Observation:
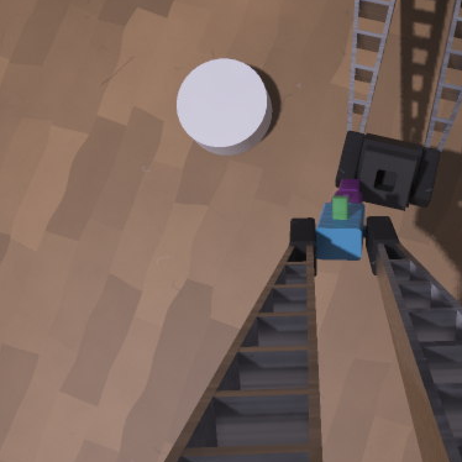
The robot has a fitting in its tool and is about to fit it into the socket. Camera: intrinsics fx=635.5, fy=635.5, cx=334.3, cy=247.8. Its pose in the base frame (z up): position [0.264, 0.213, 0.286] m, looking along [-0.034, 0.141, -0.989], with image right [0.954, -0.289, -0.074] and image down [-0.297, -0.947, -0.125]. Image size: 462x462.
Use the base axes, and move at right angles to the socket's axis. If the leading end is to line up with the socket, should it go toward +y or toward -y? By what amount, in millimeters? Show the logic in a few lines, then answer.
Move to the right ≈ 11.2 mm, along [0.94, -0.34, 0.03]
Move toward the bottom of the picture ≈ -2.7 mm, along [-0.29, -0.84, -0.45]
y: 11.2 × -0.34 + -2.7 × -0.84 = -1.5 mm
So: -y, 1.5 mm

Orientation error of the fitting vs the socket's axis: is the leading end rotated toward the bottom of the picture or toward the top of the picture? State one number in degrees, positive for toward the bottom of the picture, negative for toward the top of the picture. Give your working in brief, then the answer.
Leading end at [350, 188]
30 mm back along its center line: [343, 218]
If it were straight, that would be at [340, 214]
The difference has a component of 4.2 px toward the bottom of the picture
At about 3.4 px/mm, that's 4.2 / 3.4 = 1.2 mm
Its tail end leans asin(1.2 / 30) = 2° that way, so its leading end points toward the top of the picture
So: -2

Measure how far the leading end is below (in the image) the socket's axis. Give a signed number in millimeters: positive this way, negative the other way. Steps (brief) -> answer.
Leading end at [350, 188], socket at [385, 181]
Gap along the axis ≈ 0.4 mm
Pushed straight in, it lands at [350, 188]
Its miss has a component of 8.0 px toward the bottom of the picture
Scale that way ≈ 3.0 px/mm
Offset = 8.0 / 3.0 = 2.7 mm
So: 2.7

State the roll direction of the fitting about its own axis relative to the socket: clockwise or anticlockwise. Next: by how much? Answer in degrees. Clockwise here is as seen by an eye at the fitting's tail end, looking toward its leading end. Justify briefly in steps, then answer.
Across its leading end, its midline runs from [340, 188] to [360, 188]
Matched to the socket, that would run from [341, 186] to [360, 190]
So it's rolled about 12° anticlockwise
So: Anticlockwise, 12 degrees

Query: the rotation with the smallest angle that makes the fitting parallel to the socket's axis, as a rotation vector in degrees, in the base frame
[-3, -1, -1]

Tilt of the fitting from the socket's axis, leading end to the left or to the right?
Left

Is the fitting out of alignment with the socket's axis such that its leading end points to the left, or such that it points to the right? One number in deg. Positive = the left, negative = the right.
2

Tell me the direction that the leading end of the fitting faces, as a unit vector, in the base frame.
[0.16, 0.46, -0.87]

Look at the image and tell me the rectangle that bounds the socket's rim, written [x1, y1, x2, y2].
[373, 169, 397, 192]

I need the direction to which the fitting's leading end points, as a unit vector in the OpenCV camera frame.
[0.09, -0.37, 0.92]

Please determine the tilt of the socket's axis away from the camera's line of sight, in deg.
14 degrees

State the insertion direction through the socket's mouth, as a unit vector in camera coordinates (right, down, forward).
[0.12, -0.33, 0.93]
